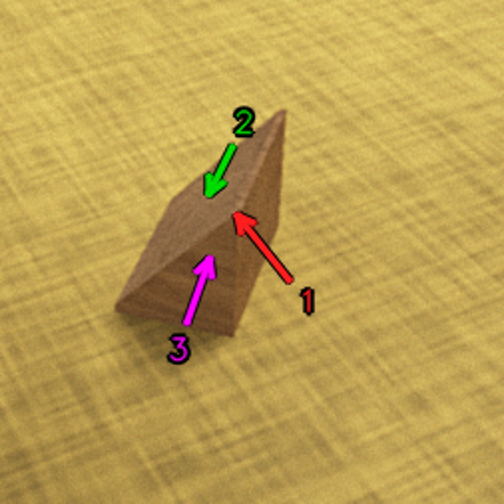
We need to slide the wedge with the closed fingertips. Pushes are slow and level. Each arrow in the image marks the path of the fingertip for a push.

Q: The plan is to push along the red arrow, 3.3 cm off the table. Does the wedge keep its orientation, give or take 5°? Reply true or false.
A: false
